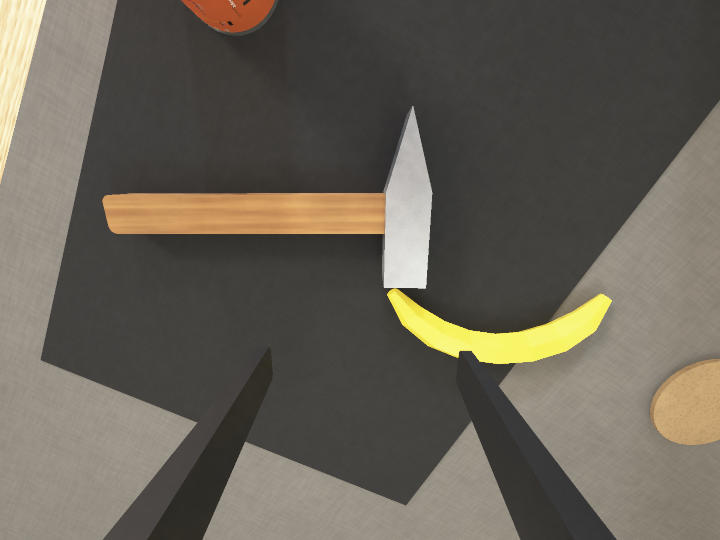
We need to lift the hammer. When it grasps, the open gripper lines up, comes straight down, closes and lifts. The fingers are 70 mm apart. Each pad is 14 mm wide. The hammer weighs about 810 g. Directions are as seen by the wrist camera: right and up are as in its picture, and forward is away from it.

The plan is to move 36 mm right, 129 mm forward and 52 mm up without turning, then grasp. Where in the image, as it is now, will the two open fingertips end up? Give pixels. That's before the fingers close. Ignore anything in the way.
(362, 249) and (449, 250)

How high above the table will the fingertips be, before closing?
5 mm

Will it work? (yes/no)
yes
